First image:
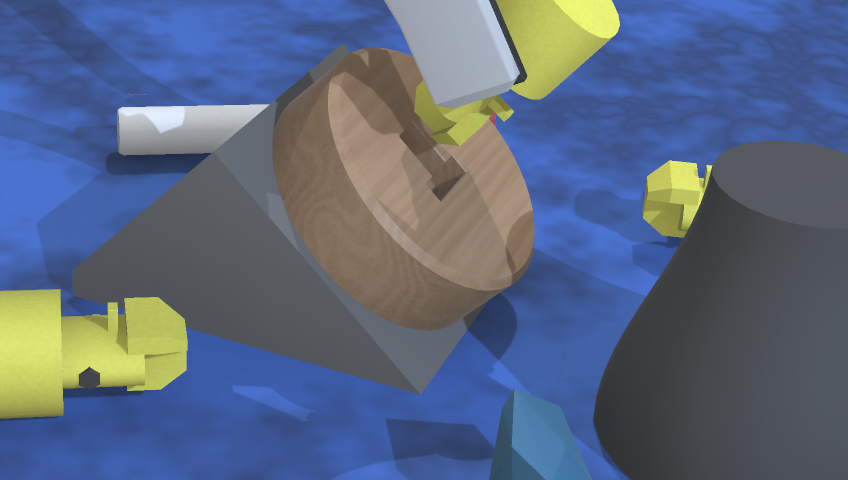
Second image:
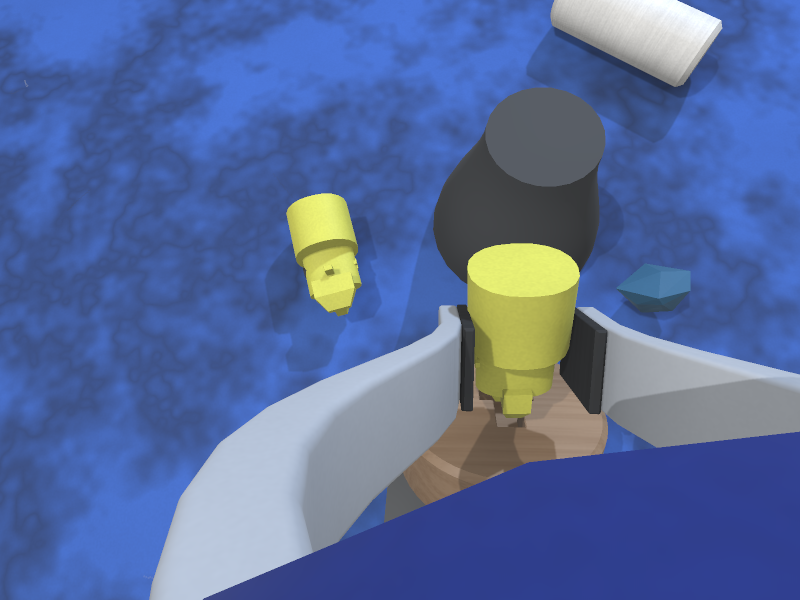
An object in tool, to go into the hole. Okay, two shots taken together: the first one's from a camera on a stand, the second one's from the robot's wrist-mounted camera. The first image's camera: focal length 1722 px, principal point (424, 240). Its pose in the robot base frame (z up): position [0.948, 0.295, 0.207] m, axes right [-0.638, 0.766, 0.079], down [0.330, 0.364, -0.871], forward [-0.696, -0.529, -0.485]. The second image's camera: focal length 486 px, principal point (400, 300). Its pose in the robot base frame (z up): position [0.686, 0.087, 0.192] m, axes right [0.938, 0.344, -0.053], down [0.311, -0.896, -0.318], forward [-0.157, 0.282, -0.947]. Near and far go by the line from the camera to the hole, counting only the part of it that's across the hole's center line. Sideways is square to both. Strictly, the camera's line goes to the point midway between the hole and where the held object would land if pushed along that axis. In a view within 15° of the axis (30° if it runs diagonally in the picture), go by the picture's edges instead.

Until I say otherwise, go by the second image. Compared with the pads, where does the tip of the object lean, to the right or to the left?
Right
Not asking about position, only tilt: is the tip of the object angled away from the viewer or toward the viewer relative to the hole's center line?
Away
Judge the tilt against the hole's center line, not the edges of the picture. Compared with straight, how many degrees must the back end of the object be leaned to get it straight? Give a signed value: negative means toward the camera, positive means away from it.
+4.6°
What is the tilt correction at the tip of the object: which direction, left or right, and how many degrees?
Left, 1.9°
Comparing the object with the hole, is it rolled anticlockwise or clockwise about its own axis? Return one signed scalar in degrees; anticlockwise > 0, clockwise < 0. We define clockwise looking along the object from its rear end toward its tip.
0.0
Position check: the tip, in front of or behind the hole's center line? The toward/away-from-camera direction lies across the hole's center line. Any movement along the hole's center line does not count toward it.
In front
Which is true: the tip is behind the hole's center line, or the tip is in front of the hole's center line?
In front
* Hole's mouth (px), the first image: (430, 157)
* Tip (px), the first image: (430, 122)
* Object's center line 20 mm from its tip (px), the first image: (498, 60)
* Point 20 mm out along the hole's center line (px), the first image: (500, 104)
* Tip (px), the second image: (511, 406)
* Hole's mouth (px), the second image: (507, 407)
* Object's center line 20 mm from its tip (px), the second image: (516, 346)
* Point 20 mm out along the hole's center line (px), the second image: (514, 347)
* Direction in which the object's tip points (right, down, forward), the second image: [0.07, 0.83, 0.55]
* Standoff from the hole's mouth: 5.2 mm
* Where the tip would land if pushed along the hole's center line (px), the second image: (509, 421)
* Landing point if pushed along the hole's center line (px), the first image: (412, 135)
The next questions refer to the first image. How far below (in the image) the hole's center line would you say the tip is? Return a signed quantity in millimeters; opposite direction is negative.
-5.6
